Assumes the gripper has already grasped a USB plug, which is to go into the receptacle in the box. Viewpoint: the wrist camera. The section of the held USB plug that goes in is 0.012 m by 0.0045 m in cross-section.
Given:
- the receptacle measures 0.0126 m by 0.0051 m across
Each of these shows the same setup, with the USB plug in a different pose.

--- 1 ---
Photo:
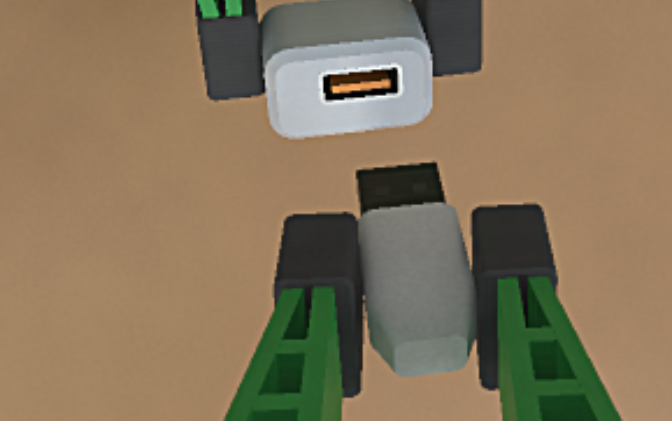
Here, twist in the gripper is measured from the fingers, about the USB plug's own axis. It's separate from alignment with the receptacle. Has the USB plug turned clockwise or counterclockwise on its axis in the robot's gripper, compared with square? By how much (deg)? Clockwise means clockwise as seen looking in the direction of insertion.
1° clockwise
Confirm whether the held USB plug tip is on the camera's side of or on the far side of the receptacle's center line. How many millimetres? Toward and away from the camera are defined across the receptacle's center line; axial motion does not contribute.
0.9 mm to the far side
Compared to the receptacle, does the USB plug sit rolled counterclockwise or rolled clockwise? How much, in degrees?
0°

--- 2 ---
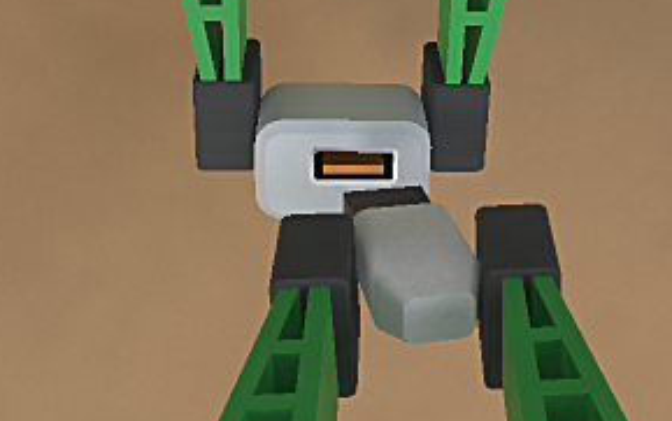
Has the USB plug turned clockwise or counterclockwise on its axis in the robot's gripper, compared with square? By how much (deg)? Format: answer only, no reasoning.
3° clockwise
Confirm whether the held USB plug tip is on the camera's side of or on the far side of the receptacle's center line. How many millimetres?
0.5 mm to the far side
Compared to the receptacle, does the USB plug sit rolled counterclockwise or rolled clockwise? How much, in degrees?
1° counterclockwise

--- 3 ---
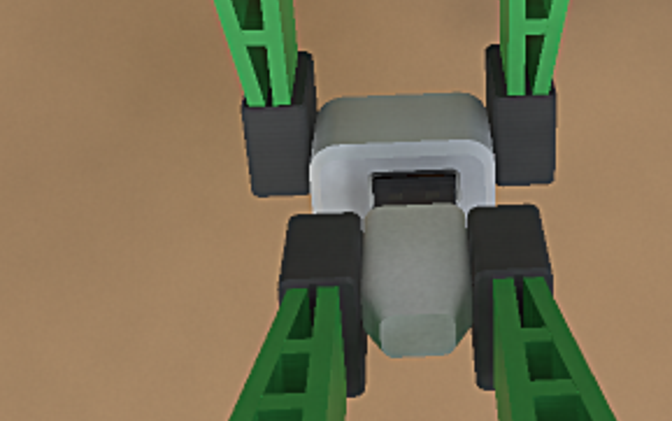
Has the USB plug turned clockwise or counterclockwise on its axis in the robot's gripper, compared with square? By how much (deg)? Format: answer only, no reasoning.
0°
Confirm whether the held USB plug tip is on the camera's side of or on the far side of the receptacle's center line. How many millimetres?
0.0 mm
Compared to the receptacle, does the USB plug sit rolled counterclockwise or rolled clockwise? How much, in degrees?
0°

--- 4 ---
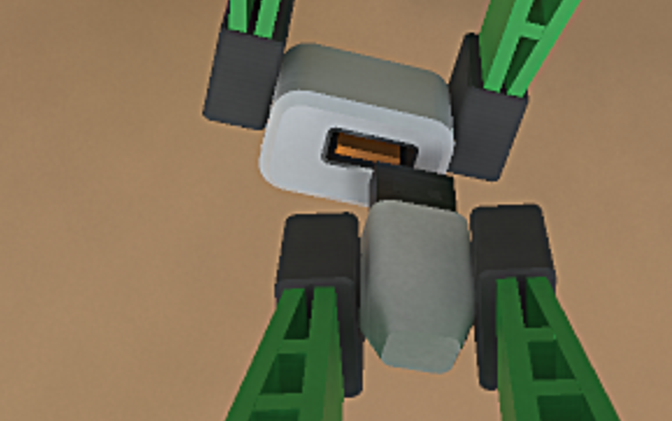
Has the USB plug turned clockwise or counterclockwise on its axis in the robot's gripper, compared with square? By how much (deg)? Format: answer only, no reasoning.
18° clockwise
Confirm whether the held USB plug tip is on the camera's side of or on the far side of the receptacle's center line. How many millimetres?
2.6 mm to the far side
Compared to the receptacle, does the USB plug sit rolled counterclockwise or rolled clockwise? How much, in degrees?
0°

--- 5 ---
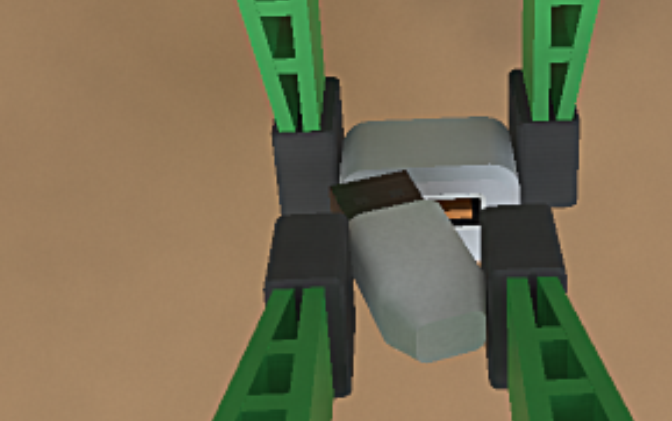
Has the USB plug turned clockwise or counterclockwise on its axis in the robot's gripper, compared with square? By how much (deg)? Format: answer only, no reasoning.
1° clockwise
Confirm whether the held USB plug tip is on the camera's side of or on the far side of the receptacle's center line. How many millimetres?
6.0 mm to the camera's side
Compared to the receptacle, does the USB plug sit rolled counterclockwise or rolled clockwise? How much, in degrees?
0°

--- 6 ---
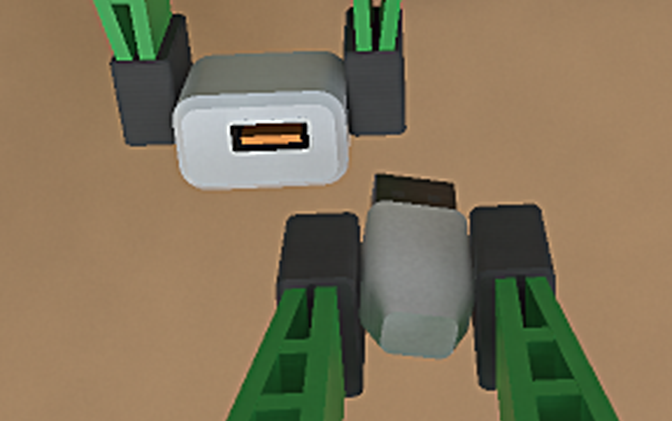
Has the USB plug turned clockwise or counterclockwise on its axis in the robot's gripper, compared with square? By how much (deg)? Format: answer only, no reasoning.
12° clockwise
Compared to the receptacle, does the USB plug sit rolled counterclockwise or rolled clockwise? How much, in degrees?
12° clockwise
